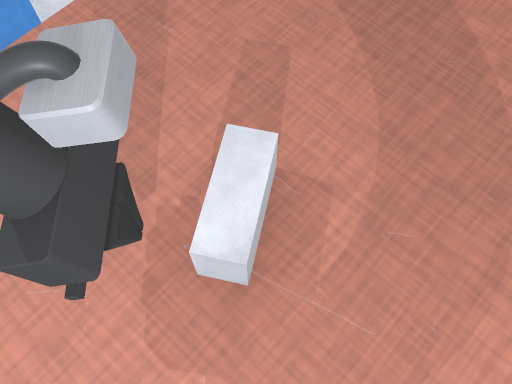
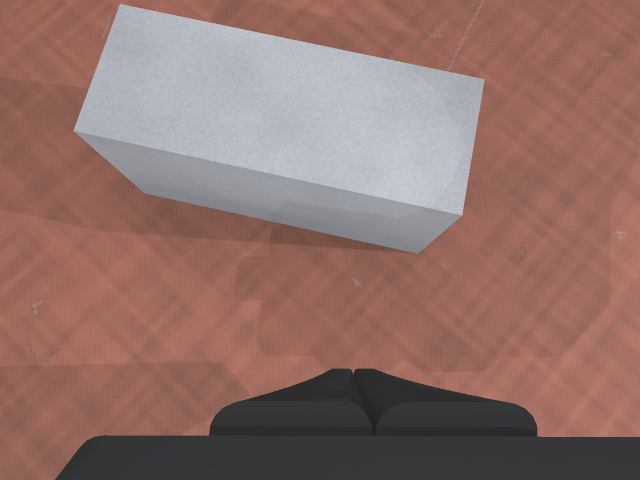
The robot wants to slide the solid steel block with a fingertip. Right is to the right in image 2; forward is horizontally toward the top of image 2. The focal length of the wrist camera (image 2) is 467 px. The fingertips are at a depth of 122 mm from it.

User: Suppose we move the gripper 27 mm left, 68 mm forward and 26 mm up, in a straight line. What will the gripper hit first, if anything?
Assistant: The solid steel block

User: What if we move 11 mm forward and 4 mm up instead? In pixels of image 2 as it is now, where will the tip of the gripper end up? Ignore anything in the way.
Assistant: (353, 341)

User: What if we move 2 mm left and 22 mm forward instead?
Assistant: (343, 301)
